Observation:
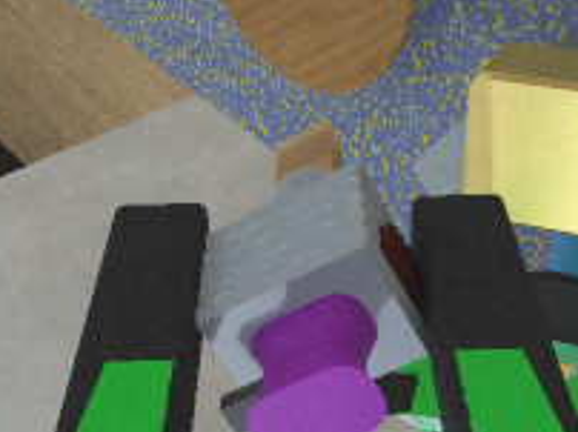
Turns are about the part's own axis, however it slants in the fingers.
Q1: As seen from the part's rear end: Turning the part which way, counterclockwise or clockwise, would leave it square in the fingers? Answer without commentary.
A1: Clockwise
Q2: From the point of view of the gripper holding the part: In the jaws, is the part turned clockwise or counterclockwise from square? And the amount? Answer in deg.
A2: Counterclockwise, 27 deg
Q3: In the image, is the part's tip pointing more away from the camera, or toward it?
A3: Away
